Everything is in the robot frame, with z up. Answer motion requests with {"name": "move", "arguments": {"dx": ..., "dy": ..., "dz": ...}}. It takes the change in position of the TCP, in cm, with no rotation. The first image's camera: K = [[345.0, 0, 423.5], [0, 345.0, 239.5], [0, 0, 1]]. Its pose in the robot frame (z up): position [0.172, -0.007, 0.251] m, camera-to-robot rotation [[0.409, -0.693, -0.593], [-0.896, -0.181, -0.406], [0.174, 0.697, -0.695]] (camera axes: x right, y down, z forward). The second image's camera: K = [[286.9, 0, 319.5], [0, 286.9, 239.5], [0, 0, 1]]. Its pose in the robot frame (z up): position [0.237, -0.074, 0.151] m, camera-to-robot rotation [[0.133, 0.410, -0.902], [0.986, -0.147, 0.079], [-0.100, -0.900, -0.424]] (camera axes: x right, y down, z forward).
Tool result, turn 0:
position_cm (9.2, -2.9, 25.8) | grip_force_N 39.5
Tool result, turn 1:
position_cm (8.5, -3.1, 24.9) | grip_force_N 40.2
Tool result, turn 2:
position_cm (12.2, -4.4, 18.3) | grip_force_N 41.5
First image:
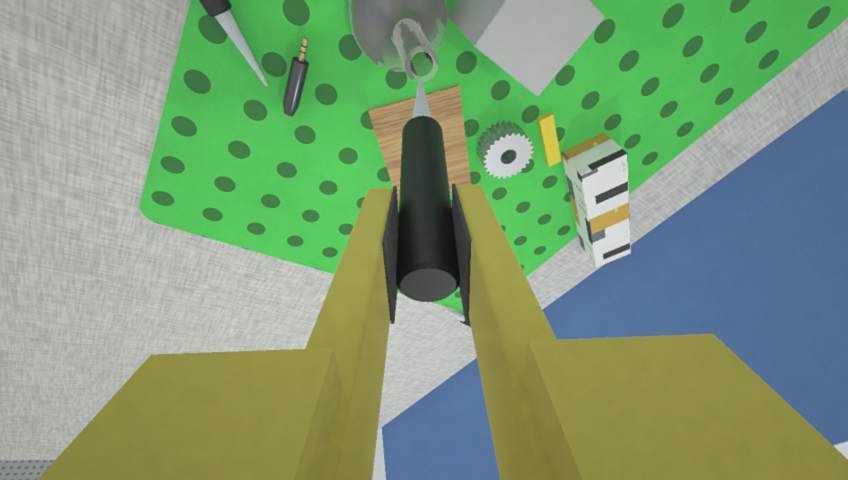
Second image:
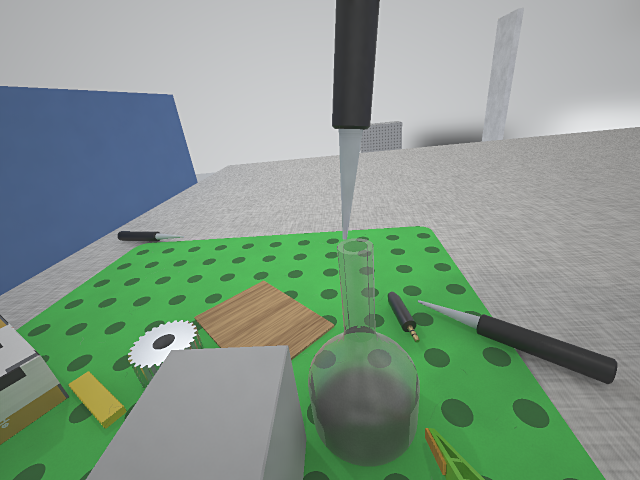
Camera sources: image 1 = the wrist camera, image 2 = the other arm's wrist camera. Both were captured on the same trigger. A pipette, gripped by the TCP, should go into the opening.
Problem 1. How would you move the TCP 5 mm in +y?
{"name": "move", "arguments": {"dx": 0.0, "dy": 0.5, "dz": 0.0}}
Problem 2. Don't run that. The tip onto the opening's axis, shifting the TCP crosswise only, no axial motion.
{"name": "move", "arguments": {"dx": 0.7, "dy": 0.3, "dz": 0.0}}
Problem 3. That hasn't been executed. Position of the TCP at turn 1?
(8.5, -3.1, 24.9)
